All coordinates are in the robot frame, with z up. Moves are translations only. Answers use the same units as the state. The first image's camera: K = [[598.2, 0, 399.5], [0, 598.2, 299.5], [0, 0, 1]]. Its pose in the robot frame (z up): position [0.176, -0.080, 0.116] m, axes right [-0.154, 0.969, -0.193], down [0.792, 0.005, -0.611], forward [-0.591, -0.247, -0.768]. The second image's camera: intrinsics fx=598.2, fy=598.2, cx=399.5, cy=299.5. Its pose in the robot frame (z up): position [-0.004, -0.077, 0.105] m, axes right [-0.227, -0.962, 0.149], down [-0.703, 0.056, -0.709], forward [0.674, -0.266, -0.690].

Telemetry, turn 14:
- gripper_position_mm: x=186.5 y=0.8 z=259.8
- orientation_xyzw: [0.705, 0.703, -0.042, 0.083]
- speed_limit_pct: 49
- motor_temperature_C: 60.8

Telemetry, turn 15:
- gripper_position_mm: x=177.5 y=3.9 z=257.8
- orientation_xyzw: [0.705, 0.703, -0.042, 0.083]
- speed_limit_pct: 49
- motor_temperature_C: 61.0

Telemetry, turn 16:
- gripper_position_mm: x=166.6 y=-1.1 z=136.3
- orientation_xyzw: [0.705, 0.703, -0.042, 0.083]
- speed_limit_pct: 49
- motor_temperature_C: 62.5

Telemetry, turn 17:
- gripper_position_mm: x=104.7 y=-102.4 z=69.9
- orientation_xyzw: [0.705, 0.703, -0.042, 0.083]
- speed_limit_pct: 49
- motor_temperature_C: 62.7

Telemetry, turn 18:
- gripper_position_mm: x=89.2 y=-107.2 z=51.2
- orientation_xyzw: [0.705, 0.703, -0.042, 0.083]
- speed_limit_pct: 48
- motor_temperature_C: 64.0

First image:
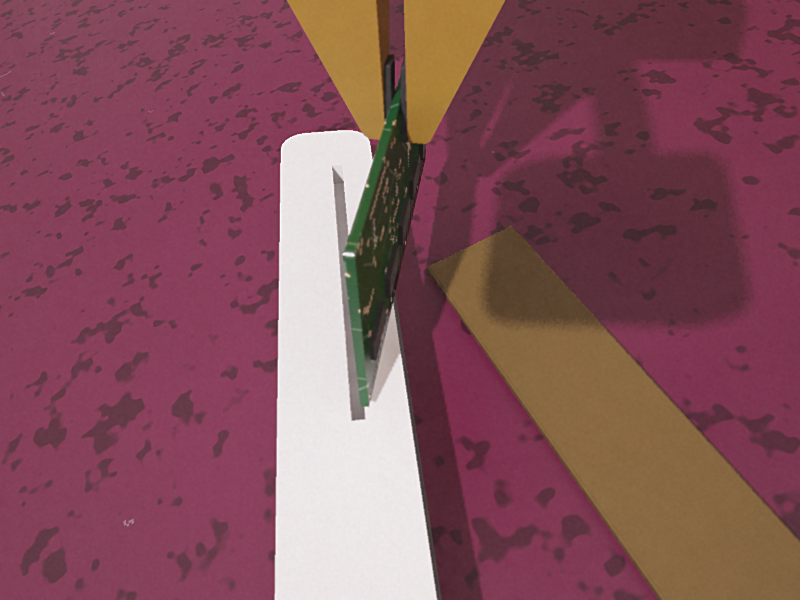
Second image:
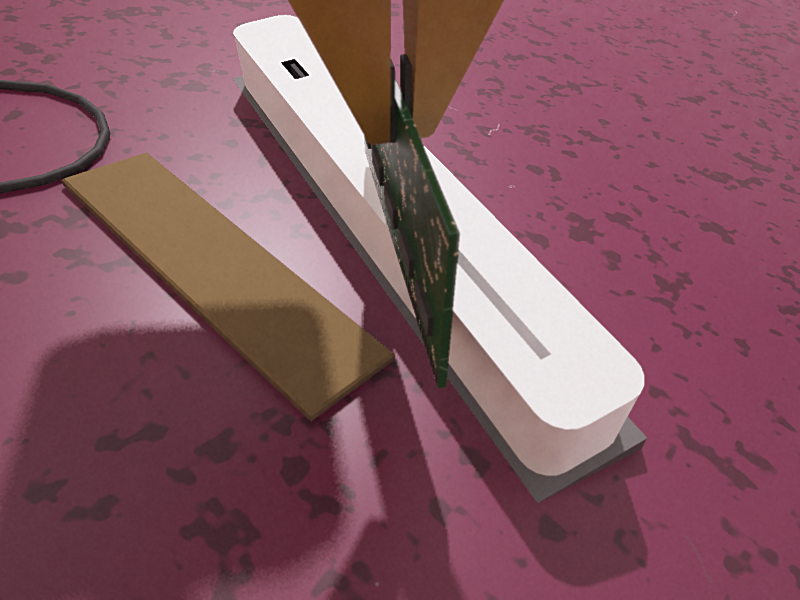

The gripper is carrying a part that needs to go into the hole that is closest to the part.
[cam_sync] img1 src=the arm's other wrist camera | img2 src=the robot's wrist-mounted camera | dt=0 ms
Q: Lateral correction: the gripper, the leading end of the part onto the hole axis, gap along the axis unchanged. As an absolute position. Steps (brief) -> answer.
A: Now at x=89.2 y=-107.2 z=51.2
Move by x=2.3 y=-11.3 z=2.2
x: 89.2 + 2.3 = 91.5
y: -107.2 - 11.3 = -118.5
z: 51.2 + 2.2 = 53.4
So: x=91.5 y=-118.5 z=53.4
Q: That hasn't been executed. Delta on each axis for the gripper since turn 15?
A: x=-88.3 y=-111.1 z=-206.6
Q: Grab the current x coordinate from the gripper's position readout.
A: 89.2 mm
